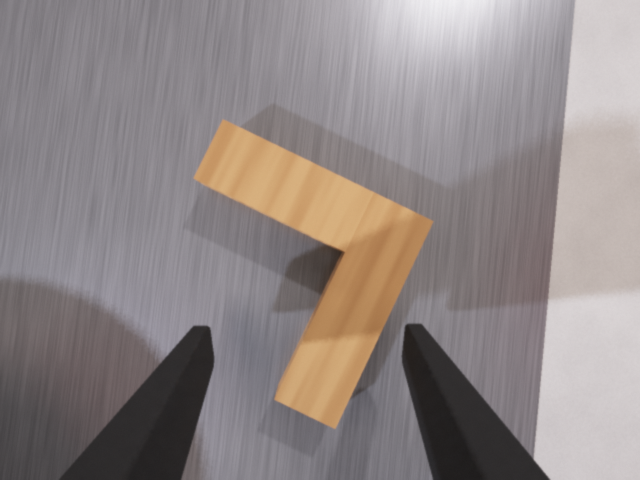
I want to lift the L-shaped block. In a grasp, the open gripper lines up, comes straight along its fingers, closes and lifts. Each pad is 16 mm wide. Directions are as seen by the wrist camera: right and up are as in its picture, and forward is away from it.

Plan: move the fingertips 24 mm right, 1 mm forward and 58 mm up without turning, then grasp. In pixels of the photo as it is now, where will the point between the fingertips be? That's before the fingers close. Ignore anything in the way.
(383, 159)

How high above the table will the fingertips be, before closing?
22 mm

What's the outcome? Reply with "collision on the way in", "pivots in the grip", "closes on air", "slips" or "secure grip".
closes on air
